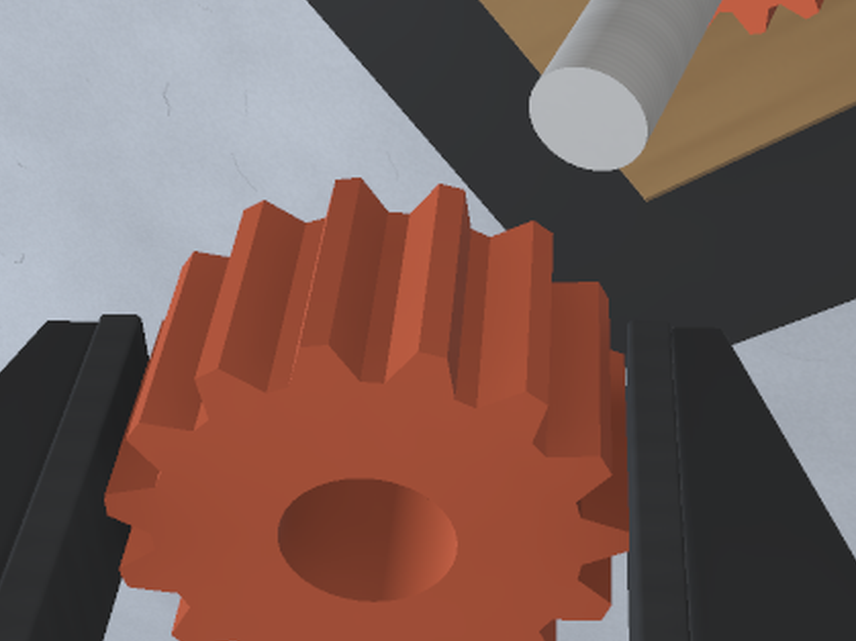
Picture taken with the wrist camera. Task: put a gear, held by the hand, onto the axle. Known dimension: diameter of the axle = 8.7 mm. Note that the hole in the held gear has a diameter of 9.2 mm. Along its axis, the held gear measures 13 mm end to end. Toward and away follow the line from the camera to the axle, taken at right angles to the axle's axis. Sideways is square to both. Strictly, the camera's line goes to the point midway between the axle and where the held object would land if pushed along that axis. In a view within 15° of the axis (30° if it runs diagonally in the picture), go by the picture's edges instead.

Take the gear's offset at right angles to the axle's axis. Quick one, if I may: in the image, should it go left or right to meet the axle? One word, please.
right

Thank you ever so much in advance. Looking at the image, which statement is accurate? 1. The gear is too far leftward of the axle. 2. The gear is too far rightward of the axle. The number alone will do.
1

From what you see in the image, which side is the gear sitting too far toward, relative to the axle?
The left

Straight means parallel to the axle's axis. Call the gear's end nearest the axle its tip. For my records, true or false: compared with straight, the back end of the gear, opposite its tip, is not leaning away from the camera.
True

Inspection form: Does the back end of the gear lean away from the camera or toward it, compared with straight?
The back end leans 10.8° toward the camera.

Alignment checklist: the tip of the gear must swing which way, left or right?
right
